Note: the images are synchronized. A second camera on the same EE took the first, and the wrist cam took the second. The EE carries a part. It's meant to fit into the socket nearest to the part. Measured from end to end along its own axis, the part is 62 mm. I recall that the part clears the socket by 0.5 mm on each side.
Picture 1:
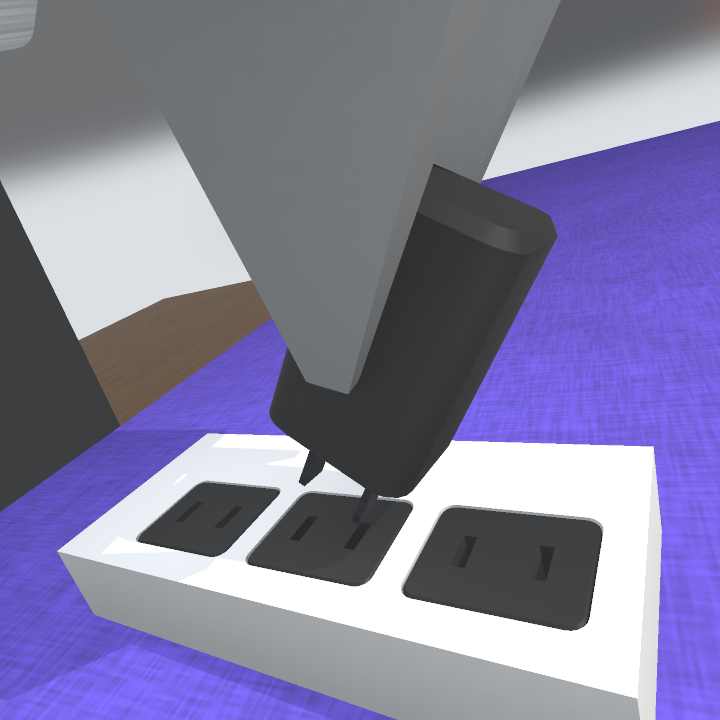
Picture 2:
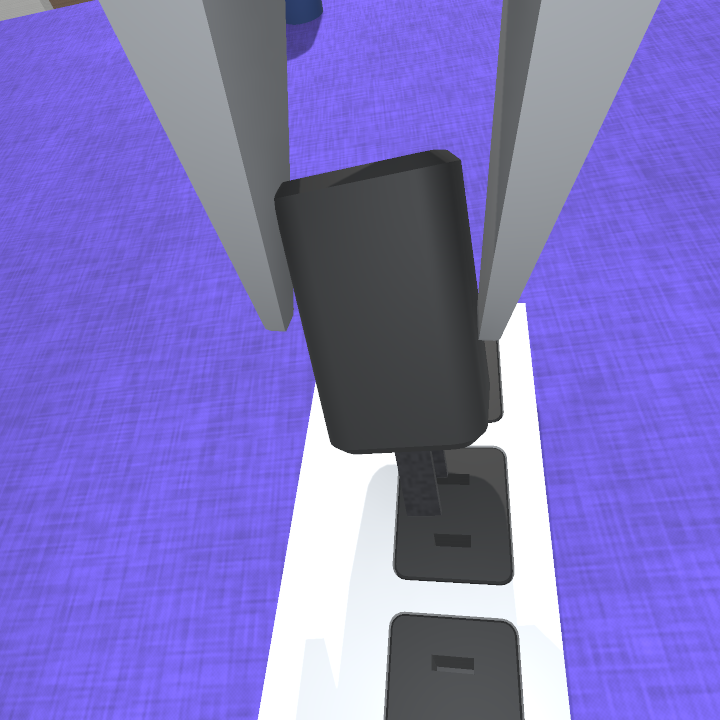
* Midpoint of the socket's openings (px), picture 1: (329, 531)
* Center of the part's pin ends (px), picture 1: (335, 495)
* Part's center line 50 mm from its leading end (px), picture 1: (428, 265)
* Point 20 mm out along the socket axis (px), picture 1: (298, 444)
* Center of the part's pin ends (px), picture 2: (429, 495)
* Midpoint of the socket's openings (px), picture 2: (452, 508)
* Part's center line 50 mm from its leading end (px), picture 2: (382, 239)
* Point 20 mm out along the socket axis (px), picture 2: (448, 466)
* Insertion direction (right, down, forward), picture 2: [0.17, 0.58, 0.80]
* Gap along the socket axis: 5.4 mm
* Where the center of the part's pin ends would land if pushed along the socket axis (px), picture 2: (430, 505)
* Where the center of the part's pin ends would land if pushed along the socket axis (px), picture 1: (343, 517)

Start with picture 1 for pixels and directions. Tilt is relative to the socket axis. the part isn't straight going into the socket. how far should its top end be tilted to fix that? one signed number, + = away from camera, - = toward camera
+20°

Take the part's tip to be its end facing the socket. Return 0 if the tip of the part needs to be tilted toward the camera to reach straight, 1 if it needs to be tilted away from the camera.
0

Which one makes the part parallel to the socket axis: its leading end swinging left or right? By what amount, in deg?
Right, 29°

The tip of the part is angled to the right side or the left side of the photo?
It is angled to the left side.

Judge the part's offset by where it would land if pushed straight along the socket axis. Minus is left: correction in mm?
-3.4 mm

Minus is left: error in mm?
3.4 mm

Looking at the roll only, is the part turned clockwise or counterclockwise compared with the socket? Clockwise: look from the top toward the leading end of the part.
Clockwise

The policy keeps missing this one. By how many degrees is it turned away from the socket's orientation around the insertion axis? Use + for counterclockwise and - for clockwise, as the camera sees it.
-2°

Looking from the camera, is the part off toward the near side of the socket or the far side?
Far side

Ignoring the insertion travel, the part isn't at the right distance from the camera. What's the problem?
It's too far from the camera.
